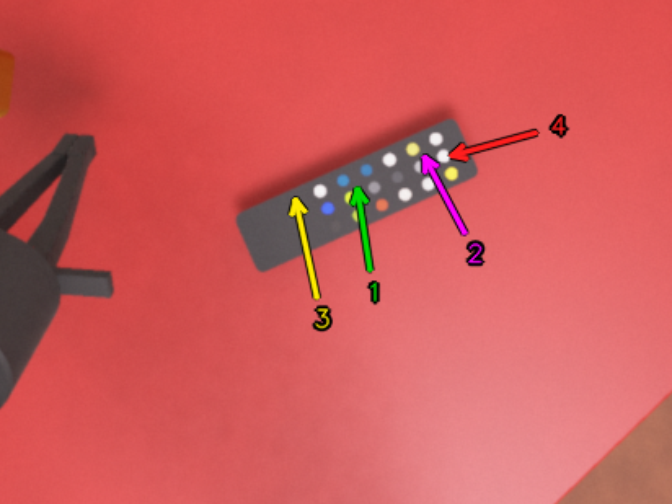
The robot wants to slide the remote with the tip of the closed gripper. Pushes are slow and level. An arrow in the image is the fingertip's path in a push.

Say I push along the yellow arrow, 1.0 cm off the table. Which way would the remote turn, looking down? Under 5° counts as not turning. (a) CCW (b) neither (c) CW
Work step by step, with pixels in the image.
The push goes from (316, 297) to (295, 200).
In the image, it goes mostly up.
The center of mass is at (357, 194).
The push's line passes left of the center of mass.
Pushing up, left of the center of mass, turns it clockwise.
Answer: c
